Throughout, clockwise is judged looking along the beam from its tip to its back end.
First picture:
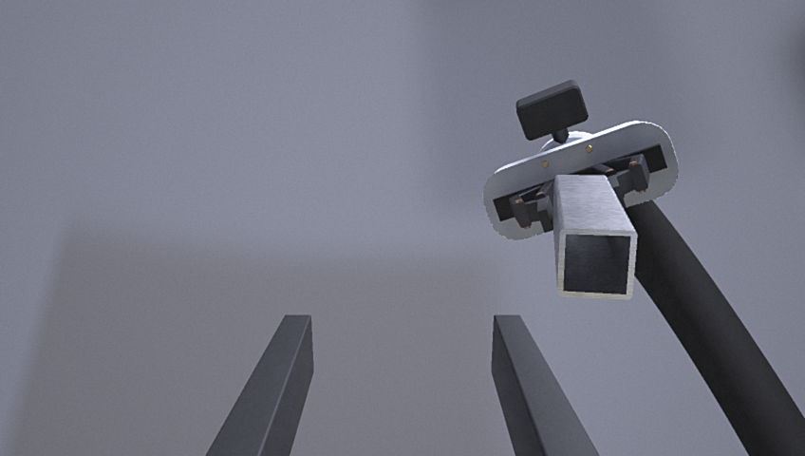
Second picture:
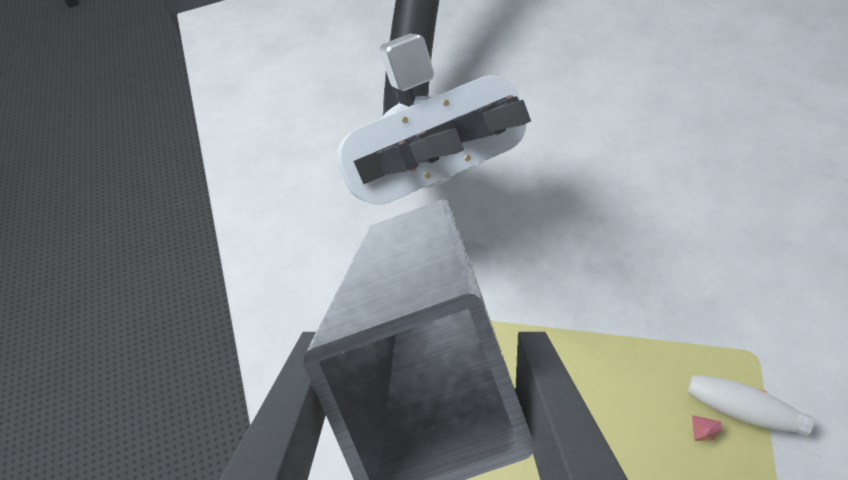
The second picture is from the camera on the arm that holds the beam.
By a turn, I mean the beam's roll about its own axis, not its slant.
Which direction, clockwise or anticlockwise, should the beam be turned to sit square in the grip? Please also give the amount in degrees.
anticlockwise, 20.3°
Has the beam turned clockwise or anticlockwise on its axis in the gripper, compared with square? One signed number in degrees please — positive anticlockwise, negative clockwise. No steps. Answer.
-20.3
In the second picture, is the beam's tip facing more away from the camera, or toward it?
away
